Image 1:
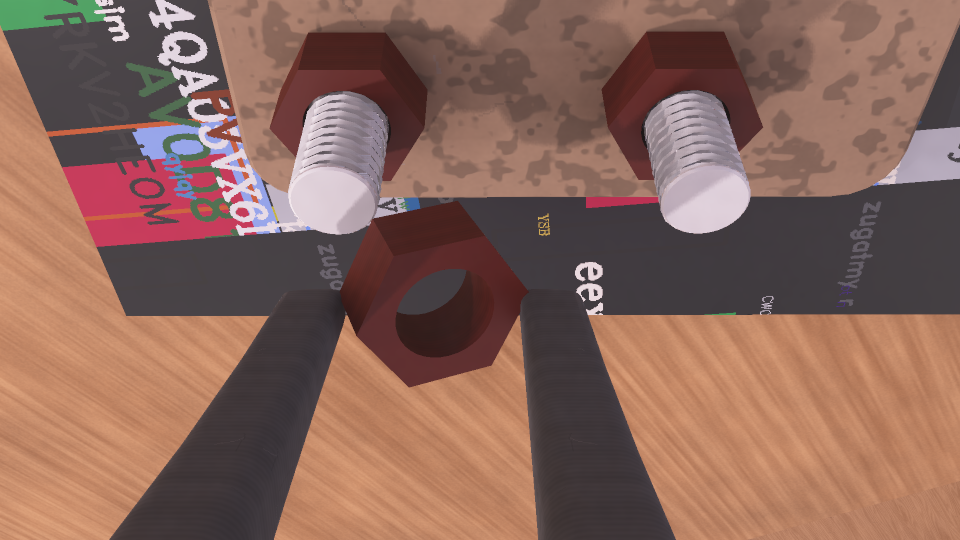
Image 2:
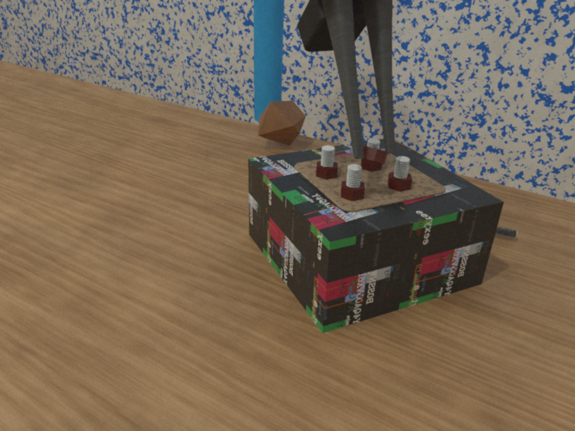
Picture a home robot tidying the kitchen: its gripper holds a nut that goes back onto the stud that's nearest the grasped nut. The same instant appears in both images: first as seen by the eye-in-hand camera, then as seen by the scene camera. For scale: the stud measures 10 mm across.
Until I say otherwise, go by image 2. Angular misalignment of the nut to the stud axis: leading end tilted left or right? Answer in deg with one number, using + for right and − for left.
-9

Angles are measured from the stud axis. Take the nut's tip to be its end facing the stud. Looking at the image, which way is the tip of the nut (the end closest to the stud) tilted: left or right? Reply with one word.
left

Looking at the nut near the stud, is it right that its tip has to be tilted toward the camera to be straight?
No

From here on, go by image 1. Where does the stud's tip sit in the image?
(332, 203)

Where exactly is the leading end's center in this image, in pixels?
(421, 273)

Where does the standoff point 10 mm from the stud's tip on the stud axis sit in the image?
(320, 268)

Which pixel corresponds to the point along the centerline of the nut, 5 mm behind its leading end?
(435, 296)

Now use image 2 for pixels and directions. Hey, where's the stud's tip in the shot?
(354, 166)

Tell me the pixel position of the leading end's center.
(372, 161)

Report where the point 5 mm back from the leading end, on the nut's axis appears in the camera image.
(374, 153)

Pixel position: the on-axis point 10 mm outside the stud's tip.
(356, 153)

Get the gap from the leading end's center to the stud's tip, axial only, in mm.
5.1

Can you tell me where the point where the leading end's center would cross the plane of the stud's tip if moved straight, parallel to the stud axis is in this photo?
(371, 167)

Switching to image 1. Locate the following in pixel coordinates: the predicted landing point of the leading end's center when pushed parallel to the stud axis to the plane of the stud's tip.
(423, 241)

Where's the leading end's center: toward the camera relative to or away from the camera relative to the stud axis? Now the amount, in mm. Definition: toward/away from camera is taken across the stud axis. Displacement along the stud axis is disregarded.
3.9 mm away
